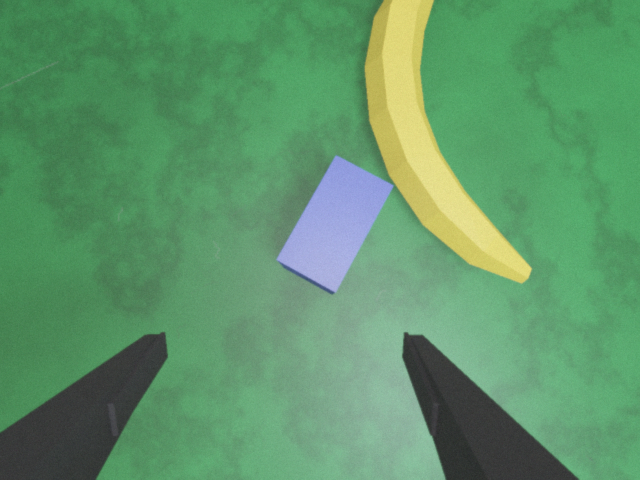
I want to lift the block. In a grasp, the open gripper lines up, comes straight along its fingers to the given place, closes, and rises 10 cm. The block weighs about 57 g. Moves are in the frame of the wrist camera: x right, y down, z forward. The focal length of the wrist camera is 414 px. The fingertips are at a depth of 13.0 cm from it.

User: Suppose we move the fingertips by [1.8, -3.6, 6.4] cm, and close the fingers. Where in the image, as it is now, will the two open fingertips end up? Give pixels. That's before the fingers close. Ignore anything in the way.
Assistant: [256, 233] and [414, 234]

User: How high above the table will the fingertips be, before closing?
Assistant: 2.7 cm

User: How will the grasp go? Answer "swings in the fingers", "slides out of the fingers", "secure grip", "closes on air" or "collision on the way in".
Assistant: secure grip
